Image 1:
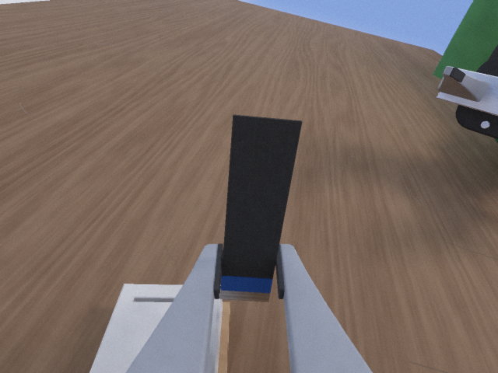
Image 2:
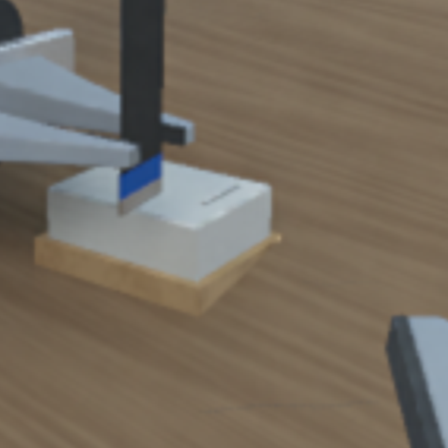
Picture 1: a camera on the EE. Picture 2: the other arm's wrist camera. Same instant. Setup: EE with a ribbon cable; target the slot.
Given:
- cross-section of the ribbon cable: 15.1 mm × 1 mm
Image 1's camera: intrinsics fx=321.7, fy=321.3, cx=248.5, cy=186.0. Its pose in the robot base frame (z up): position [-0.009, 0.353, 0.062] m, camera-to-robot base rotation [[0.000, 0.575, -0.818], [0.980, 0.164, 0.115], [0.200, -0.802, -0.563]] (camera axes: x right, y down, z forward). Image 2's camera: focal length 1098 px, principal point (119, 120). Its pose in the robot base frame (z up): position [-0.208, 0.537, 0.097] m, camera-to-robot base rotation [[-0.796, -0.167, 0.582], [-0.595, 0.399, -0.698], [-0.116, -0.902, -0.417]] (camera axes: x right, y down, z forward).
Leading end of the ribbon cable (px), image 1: (244, 299)
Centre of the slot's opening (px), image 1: (157, 299)
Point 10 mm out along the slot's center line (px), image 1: (152, 279)
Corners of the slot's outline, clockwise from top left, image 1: (134, 297), (181, 297), (180, 301), (132, 301)
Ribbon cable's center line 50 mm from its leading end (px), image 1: (263, 153)
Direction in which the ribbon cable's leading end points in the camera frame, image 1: [-0.09, 0.85, 0.51]
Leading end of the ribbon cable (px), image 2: (140, 203)
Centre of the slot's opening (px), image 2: (221, 194)
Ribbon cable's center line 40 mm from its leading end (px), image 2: (142, 34)
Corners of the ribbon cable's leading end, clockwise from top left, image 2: (118, 215), (158, 191), (161, 192), (122, 216)
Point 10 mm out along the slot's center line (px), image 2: (221, 155)
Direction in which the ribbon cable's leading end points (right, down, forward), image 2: [0.00, 0.93, 0.38]
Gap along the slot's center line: 0.0057 m
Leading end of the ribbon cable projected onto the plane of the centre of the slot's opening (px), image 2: (140, 227)
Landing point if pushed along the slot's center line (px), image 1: (244, 310)

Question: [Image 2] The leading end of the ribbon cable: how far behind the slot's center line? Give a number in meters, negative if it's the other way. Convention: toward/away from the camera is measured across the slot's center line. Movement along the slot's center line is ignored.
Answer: -0.0217

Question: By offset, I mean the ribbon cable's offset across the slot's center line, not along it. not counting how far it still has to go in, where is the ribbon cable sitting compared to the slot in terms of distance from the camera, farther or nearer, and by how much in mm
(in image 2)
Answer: nearer, 21.7 mm

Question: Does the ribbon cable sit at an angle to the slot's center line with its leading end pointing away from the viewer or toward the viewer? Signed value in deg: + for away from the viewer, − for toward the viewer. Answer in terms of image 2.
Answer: 6

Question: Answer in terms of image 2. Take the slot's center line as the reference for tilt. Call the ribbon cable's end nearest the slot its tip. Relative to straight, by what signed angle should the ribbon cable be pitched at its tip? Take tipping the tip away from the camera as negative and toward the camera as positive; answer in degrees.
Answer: +6°
